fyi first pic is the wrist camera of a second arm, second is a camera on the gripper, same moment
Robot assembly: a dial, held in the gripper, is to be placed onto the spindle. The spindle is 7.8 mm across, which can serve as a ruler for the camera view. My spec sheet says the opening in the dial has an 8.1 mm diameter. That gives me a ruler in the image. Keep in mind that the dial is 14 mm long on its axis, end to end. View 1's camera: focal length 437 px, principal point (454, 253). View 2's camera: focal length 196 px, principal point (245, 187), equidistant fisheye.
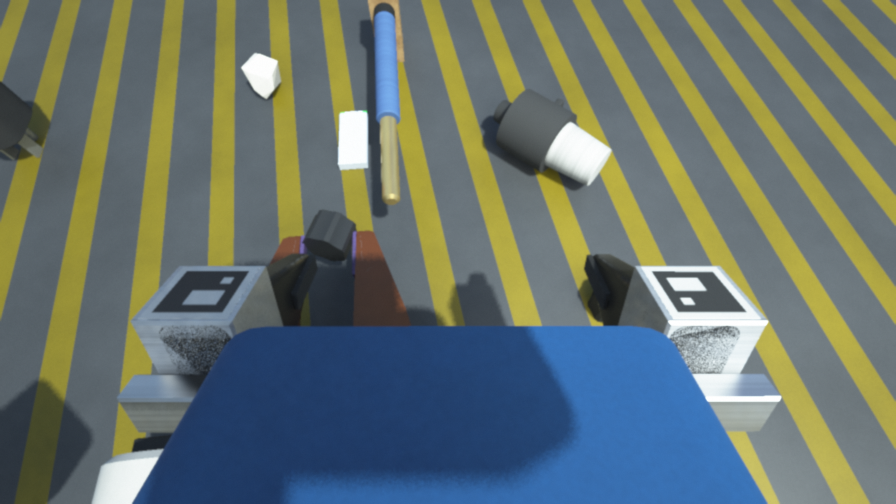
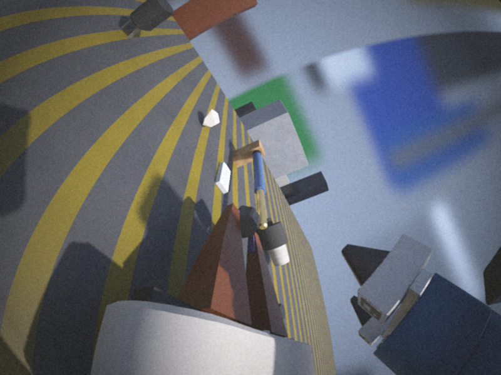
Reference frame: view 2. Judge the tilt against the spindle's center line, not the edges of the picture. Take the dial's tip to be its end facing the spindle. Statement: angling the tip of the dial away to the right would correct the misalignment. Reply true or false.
false

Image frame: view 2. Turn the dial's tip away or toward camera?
toward

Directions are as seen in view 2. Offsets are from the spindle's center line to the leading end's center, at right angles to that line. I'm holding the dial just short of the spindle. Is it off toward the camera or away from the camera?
It's off toward the camera.

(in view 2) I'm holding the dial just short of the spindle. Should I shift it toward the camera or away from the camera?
I should shift it away from the camera.

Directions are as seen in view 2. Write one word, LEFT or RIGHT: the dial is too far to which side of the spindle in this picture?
LEFT

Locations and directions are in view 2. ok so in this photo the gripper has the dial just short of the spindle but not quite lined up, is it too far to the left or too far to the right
too far to the left

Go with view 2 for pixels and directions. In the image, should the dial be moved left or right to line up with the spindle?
Right
